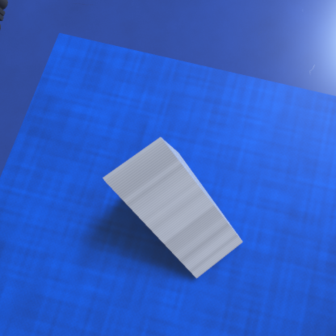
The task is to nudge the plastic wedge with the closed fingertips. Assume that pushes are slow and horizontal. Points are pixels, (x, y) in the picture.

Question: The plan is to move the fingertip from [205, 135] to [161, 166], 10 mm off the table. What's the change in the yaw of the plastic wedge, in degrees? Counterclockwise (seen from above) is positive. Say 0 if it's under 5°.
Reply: 26

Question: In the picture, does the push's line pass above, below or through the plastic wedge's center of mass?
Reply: Above it

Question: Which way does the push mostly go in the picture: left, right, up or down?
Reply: left
